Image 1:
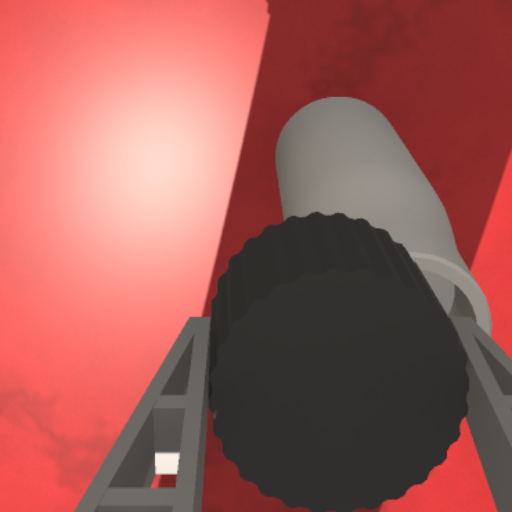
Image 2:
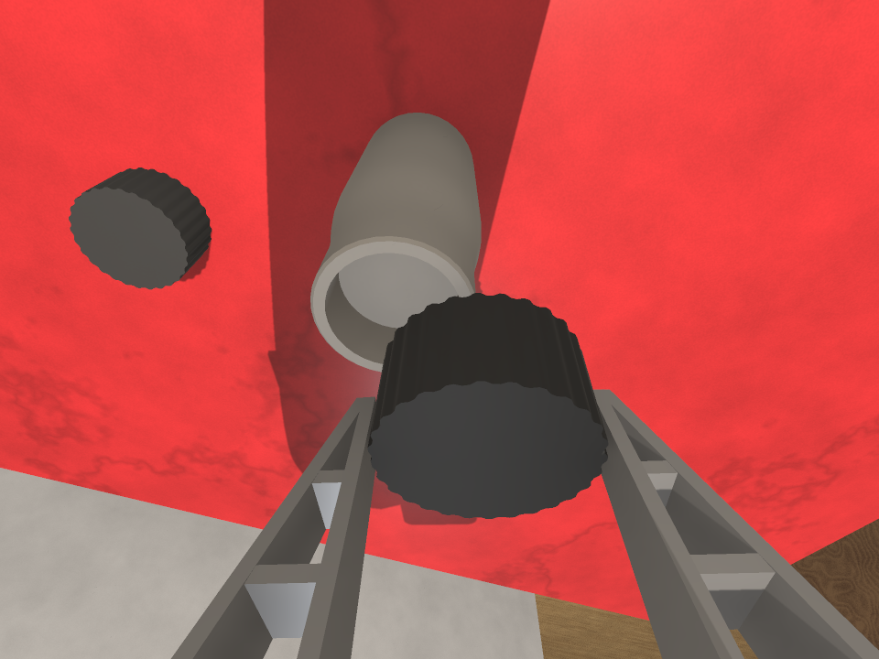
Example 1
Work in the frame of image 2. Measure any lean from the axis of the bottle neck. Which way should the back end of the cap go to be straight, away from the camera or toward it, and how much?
Toward the camera, 4 degrees.
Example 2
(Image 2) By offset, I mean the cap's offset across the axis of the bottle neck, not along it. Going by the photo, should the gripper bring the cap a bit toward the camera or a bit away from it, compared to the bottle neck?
A bit toward the camera, 8.2 mm.
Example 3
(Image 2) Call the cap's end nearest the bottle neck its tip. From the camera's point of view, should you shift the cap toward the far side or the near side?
The near side
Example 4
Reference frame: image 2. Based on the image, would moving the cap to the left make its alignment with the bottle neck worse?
No
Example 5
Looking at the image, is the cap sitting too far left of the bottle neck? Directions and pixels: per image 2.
No
